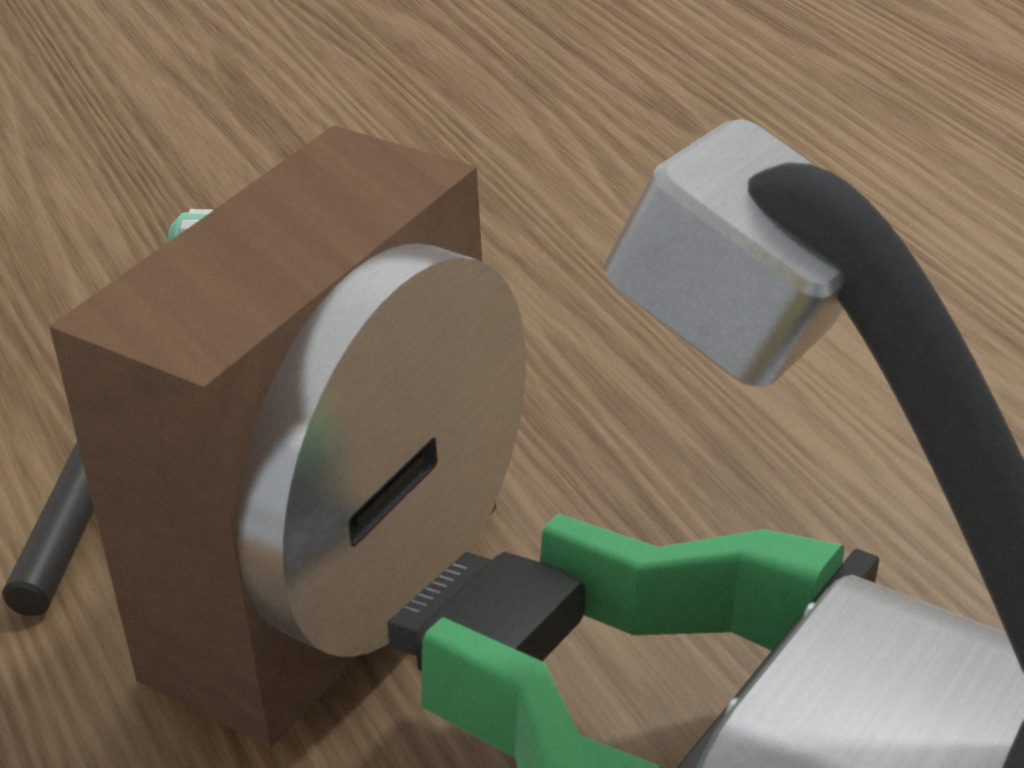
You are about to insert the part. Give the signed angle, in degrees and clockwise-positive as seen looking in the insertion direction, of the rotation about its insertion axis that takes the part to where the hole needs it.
-8°

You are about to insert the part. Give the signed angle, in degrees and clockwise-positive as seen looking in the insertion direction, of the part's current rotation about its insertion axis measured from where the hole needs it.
+8°

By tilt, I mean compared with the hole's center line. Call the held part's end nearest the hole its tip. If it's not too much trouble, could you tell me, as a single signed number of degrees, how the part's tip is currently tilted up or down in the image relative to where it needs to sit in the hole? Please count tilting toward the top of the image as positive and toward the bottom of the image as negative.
-5°

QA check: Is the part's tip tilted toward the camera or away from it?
The tip is tilted 3° away from the camera.

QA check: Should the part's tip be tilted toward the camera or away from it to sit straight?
The tip should be tilted 3° toward the camera.

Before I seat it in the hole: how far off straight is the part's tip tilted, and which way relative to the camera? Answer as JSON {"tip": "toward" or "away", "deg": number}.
{"tip": "away", "deg": 3}

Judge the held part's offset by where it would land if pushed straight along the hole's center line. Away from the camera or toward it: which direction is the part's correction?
Toward the camera.

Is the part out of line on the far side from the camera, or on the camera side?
On the far side from the camera, 5 mm.

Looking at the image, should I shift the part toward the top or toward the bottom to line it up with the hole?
Shift it toward the top of the image.

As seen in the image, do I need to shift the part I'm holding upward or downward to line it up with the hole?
upward

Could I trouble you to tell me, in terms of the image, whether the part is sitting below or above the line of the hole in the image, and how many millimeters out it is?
Below, 18 mm
